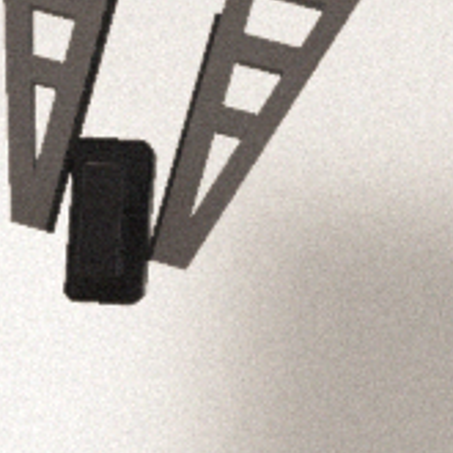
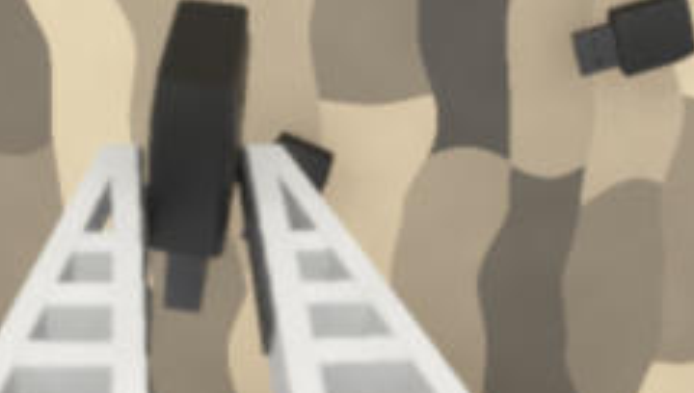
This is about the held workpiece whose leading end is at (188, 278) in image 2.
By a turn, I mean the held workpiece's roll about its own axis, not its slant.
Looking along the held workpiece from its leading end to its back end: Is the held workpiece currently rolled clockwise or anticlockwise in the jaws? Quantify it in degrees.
anticlockwise, 12 degrees
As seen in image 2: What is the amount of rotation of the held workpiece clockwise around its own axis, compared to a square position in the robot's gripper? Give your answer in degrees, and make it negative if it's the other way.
12
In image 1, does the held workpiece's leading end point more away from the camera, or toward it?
toward
